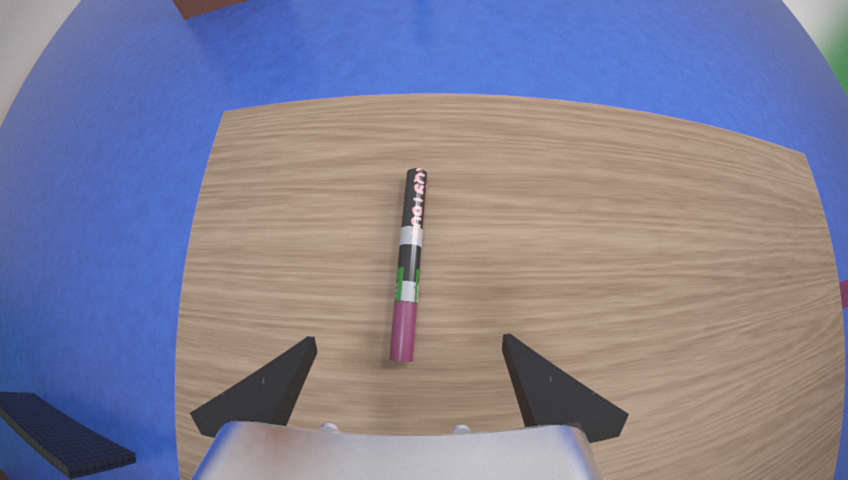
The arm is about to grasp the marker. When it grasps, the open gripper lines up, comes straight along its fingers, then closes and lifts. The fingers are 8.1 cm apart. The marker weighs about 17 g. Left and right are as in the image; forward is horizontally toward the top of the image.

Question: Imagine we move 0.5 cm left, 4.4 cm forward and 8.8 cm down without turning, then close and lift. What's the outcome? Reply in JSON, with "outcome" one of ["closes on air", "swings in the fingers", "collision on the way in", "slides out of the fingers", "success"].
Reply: {"outcome": "success"}
